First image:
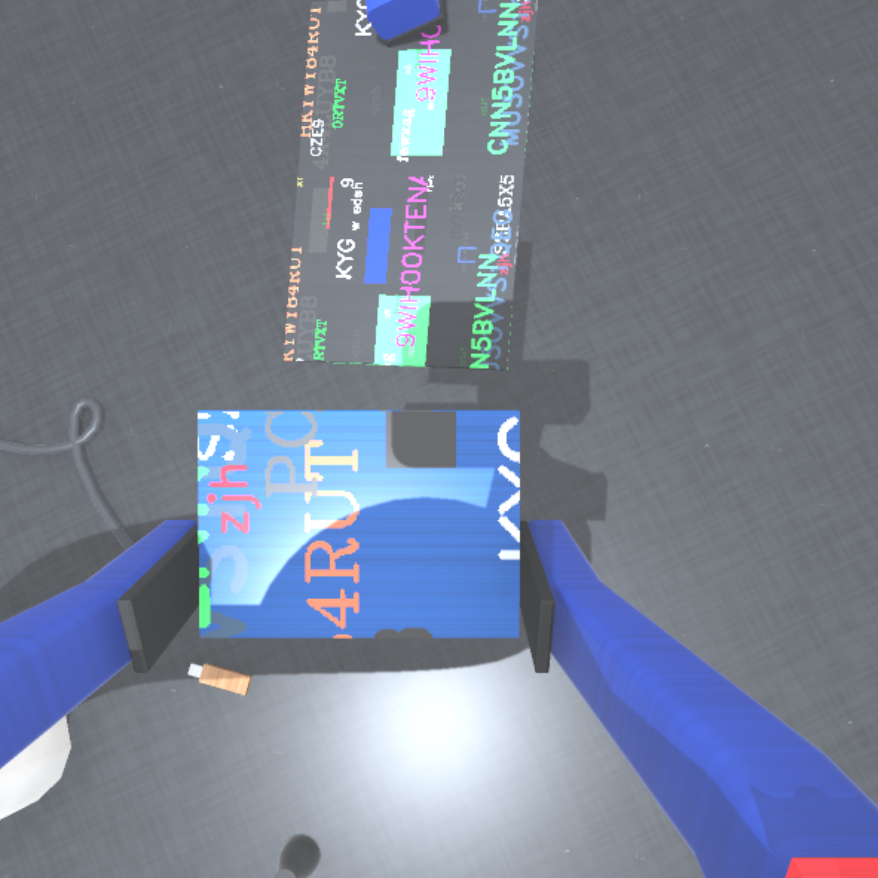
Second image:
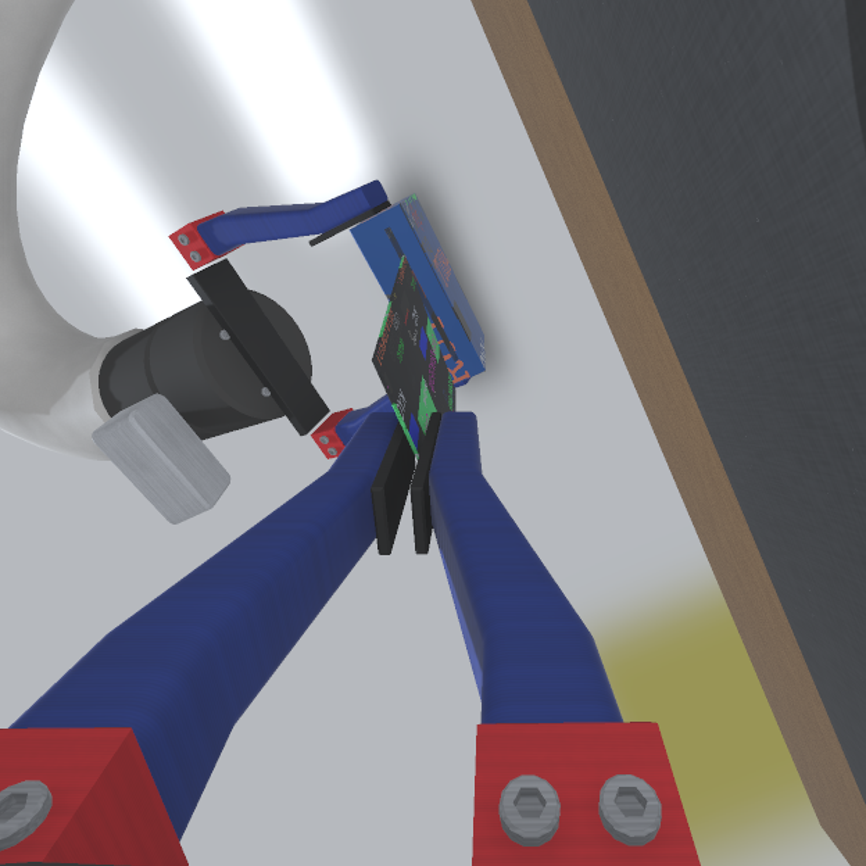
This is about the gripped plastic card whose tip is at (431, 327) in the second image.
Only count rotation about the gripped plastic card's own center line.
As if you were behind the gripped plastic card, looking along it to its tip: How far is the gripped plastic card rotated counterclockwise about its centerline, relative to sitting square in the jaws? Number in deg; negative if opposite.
+16
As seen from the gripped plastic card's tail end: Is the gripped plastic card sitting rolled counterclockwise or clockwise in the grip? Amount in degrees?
counterclockwise, 16°
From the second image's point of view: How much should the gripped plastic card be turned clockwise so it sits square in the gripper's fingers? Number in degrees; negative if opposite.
+16
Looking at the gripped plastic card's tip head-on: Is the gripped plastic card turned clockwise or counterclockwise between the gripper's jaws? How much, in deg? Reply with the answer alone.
clockwise, 16°
